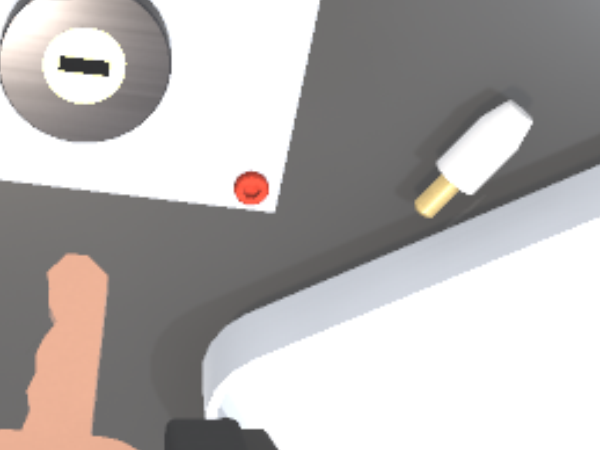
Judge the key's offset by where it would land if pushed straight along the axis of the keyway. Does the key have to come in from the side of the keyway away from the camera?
No
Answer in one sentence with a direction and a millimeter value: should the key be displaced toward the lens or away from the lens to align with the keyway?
It should be displaced 2 mm away from the lens.
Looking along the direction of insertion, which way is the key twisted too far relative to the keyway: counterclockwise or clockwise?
counterclockwise
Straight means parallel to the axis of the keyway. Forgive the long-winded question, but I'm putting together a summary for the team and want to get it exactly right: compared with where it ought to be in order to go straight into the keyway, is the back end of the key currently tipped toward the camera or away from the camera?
Away
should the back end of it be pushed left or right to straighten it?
right
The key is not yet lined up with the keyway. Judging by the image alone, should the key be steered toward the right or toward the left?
Toward the left
